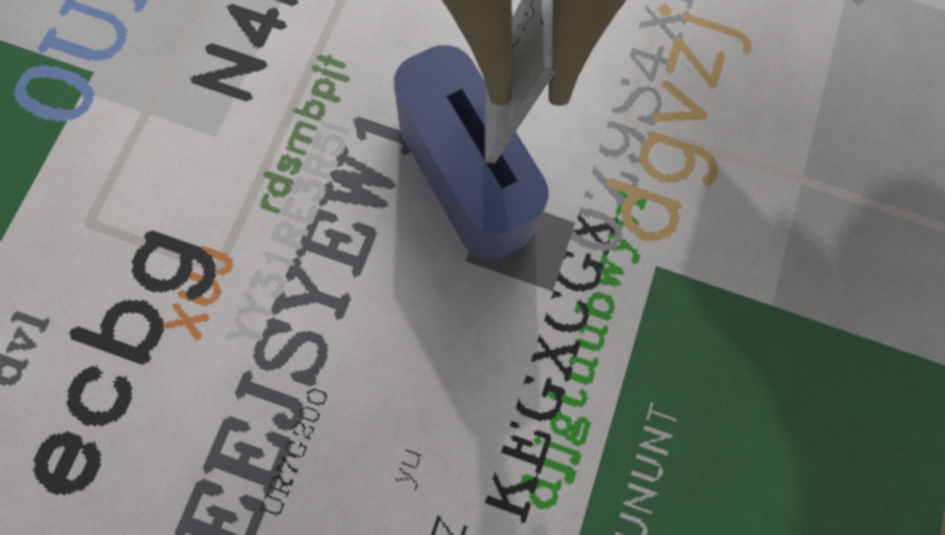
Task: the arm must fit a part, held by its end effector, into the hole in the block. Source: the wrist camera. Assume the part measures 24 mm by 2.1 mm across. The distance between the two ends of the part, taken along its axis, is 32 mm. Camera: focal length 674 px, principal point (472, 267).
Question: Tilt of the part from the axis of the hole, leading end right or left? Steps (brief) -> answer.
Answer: Leading end at (489, 115)
30 mm back along its center line: (543, 21)
If it were straight, that would be at (501, 35)
The difference has a component of 40.5 px right
At about 5.66 px/mm, that's 40.5 / 5.66 = 7.2 mm
Its top leans asin(7.2 / 30) = 14° that way, so its leading end points left
Answer: left
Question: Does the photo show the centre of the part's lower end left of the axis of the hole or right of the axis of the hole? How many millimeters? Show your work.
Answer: Leading end at (489, 115), hole at (481, 137)
Gap along the axis ≈ 8.5 mm
Pushed straight in, it lands at (487, 132)
Its miss has a component of 4.9 px right
Scale that way ≈ 4.35 px/mm
Offset = 4.9 / 4.35 = 1.1 mm
Answer: right, 1.1 mm
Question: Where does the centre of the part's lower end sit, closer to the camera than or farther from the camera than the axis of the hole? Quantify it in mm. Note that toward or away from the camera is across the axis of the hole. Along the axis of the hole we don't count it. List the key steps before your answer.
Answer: Leading end at (489, 115), hole at (481, 137)
Gap along the axis ≈ 8.5 mm
Pushed straight in, it lands at (487, 132)
Its miss has a component of 6.6 px farther from the camera
Scale that way ≈ 4.01 px/mm
Offset = 6.6 / 4.01 = 1.6 mm
Answer: farther, 1.6 mm
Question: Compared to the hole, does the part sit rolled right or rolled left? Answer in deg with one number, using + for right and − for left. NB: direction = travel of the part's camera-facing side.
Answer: -31
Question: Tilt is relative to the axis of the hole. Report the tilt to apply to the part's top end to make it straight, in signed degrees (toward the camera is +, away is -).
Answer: +10°
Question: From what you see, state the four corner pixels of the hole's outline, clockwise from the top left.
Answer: (445, 96), (462, 88), (518, 181), (501, 189)
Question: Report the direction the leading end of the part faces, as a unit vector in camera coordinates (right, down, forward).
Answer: [-0.30, 0.35, 0.89]
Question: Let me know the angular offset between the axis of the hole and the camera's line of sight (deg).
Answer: 25 degrees
